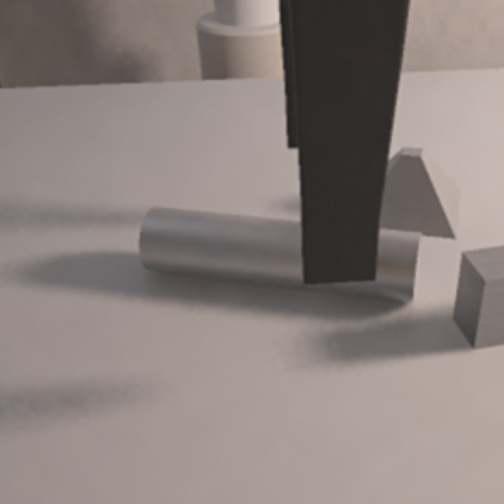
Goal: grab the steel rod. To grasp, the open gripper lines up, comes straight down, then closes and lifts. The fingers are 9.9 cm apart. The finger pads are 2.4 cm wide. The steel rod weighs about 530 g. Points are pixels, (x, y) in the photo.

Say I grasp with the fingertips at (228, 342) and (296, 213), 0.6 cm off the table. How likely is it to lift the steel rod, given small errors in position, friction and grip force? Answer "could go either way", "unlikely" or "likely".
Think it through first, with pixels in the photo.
Way in: clear.
The fingers overlap it by 2.2 cm from their tips.
Width at the pads: 2.7 cm
Once gripped, the pads press on it head-on.
Weight: about 530 g
Center of mass: (281, 252), 0.6 cm horizontally from the middle of where it's gripped
The pads can hold that.
Answer: likely
